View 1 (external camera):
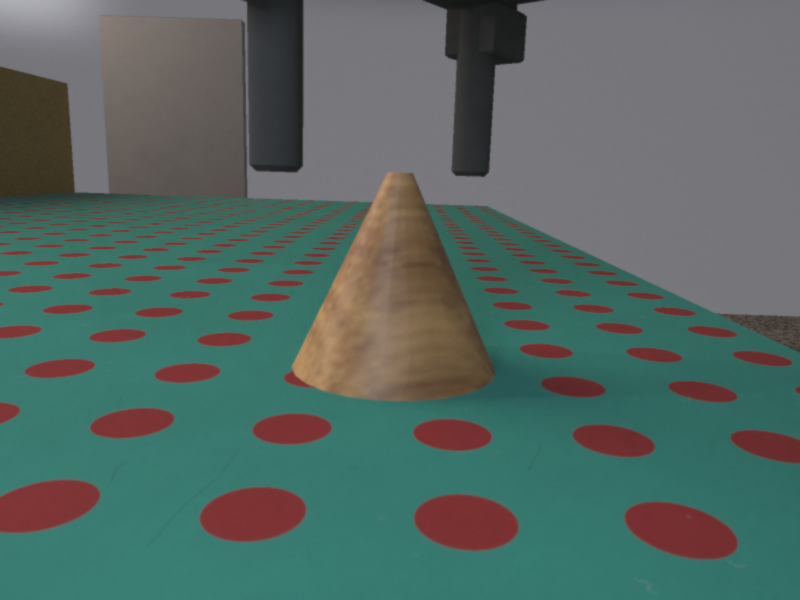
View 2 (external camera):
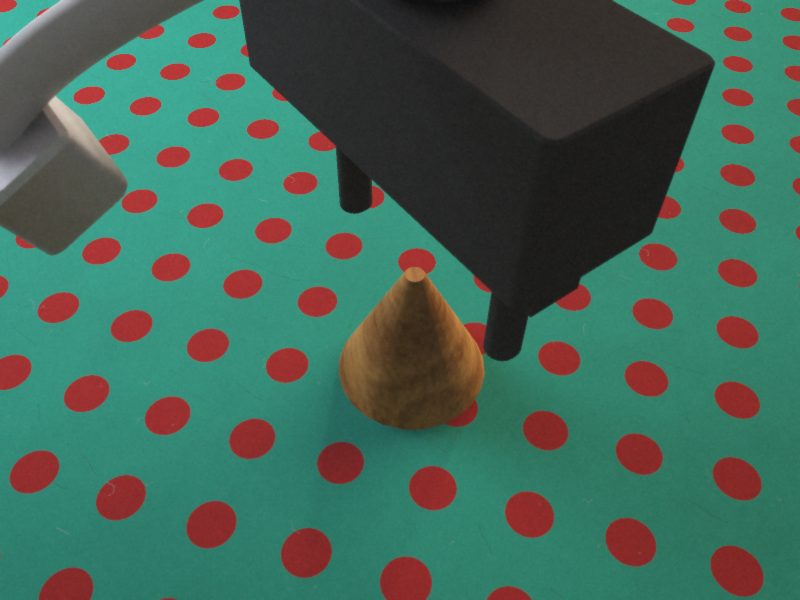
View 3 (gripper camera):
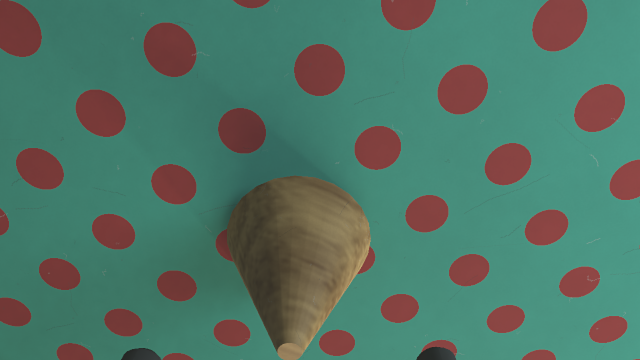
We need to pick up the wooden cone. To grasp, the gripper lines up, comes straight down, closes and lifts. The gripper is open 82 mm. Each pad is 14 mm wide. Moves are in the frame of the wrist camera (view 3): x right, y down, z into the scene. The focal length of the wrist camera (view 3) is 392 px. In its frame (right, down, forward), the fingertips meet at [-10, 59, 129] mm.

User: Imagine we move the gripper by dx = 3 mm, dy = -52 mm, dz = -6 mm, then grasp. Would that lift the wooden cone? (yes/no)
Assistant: no
